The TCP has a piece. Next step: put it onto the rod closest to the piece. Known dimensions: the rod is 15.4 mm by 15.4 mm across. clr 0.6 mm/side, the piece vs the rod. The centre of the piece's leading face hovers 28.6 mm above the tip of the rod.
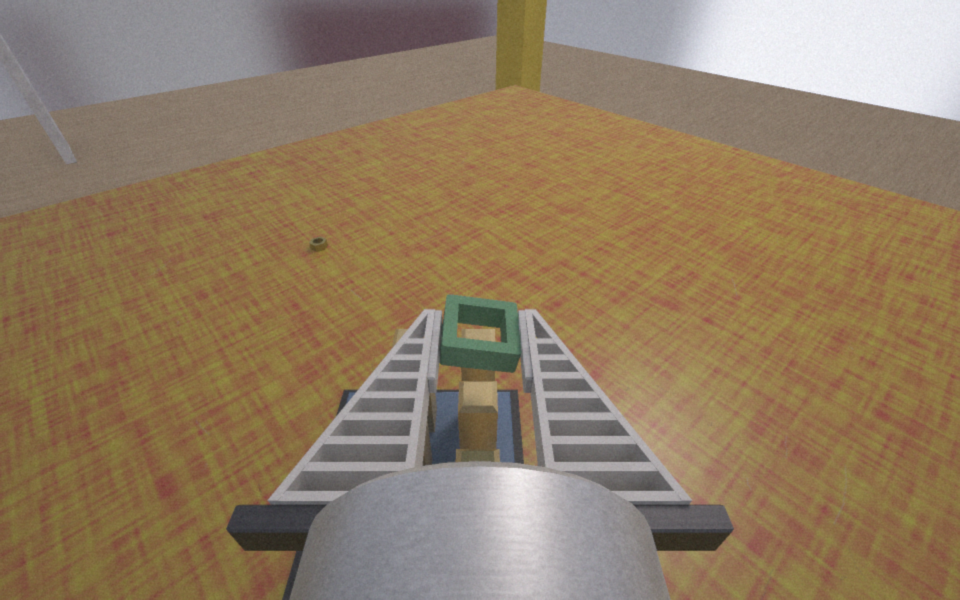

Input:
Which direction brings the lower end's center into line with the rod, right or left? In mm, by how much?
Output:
0 mm
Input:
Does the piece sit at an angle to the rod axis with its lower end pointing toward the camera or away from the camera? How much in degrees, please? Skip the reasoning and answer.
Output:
0 deg
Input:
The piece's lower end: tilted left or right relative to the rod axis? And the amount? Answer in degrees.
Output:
left, 9 deg
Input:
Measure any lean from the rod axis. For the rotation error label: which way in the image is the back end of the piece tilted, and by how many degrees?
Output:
Right, 9°
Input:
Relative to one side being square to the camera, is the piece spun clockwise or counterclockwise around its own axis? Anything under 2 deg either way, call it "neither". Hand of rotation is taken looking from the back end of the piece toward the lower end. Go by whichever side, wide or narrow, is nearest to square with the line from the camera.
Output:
counterclockwise
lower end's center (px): [477, 341]
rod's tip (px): [477, 393]
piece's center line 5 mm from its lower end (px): [480, 331]
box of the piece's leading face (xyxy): [438, 313, 515, 373]
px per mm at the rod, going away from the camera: 2.1
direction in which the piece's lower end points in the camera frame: [-0.16, 0.75, 0.64]
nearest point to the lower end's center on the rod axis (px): [477, 342]
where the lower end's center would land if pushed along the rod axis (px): [477, 392]
